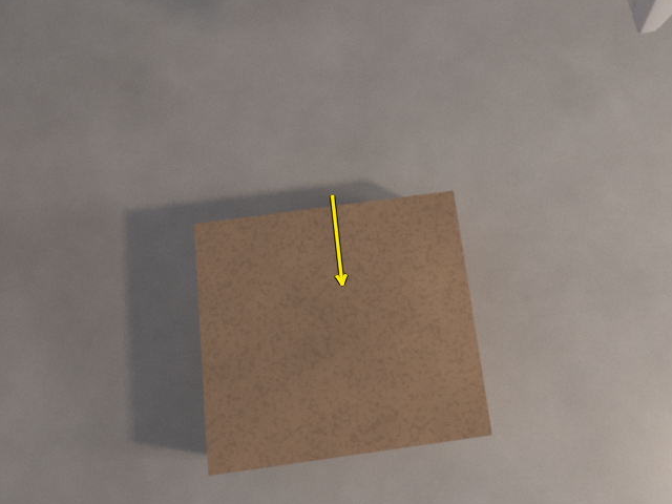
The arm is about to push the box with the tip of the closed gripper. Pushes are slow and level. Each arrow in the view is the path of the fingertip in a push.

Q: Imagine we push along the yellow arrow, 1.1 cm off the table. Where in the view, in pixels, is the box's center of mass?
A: [344, 330]

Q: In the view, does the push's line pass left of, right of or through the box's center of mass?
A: Through it

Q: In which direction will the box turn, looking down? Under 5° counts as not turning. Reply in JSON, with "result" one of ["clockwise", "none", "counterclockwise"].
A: {"result": "none"}
